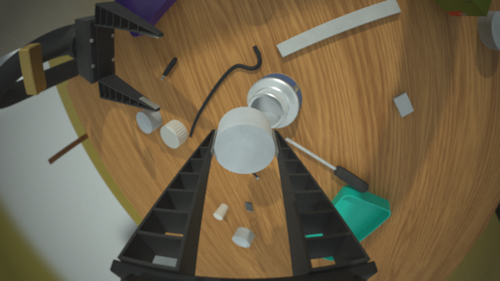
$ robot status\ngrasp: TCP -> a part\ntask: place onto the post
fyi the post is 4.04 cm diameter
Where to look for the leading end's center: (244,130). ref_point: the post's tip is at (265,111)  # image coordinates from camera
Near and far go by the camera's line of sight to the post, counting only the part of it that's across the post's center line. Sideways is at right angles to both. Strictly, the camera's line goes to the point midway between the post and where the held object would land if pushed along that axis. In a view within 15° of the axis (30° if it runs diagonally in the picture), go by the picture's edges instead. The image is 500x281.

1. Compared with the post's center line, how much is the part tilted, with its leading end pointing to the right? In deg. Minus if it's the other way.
-20
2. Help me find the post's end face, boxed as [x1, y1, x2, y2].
[248, 94, 283, 128]
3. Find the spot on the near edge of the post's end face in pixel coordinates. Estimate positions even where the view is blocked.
(276,99)
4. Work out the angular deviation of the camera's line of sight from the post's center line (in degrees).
30°
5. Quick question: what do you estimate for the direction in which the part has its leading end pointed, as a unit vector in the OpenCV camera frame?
[-0.02, -0.56, 0.83]
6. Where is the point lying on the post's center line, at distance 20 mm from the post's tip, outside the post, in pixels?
(258,120)
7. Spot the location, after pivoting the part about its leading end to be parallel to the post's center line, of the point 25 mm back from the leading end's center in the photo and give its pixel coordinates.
(231,146)
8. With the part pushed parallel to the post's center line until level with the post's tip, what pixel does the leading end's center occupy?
(262,111)
